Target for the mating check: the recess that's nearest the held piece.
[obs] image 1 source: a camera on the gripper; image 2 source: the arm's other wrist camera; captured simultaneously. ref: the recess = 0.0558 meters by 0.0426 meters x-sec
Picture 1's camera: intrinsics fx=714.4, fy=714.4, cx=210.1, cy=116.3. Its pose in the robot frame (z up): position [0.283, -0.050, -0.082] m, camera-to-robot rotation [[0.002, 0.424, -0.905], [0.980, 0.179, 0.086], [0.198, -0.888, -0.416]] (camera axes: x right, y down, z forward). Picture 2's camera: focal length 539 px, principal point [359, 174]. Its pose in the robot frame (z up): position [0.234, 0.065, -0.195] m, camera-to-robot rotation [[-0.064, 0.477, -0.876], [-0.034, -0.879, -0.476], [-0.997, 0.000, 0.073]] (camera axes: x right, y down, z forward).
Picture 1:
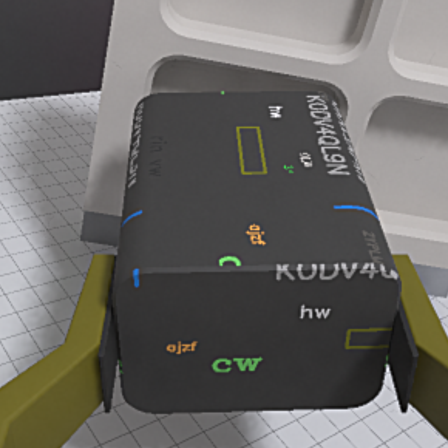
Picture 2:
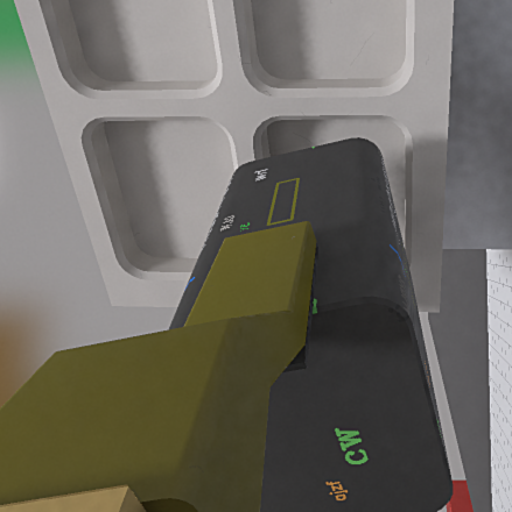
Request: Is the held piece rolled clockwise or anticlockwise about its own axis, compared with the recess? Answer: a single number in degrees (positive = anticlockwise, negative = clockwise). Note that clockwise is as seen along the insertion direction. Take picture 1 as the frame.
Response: +11
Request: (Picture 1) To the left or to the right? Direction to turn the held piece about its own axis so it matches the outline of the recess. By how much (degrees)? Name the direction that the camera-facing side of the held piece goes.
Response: 11 degrees right
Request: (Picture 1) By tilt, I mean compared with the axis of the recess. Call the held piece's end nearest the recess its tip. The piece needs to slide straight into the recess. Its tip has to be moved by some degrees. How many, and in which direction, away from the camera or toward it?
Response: 6 degrees, away from the camera.
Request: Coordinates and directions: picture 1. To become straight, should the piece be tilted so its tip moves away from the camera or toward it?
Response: It should be tilted so its tip moves away from the camera.
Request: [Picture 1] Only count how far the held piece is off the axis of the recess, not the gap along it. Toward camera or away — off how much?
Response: 1.9 mm toward the camera.
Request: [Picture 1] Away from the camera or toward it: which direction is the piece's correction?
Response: Away from the camera.
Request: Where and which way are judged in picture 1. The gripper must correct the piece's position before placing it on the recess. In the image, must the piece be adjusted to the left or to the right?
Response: To the right
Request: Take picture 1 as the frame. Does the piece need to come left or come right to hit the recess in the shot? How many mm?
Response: Right, 1.1 mm
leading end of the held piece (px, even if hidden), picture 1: [235, 156]
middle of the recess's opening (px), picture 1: [237, 140]
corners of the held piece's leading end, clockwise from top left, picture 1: [135, 94], [337, 91], [324, 211], [142, 214]
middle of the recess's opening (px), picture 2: [335, 206]
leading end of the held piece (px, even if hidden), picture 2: [326, 234]
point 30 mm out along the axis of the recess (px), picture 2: [323, 266]
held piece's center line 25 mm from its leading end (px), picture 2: [324, 288]
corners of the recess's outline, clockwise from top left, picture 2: [256, 122], [405, 121], [404, 279], [276, 277]
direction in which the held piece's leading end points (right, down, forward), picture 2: [-0.03, -0.43, 0.90]
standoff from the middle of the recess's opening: 13.2 mm
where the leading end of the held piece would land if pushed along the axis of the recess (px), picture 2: [331, 210]
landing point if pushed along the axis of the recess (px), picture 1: [233, 134]
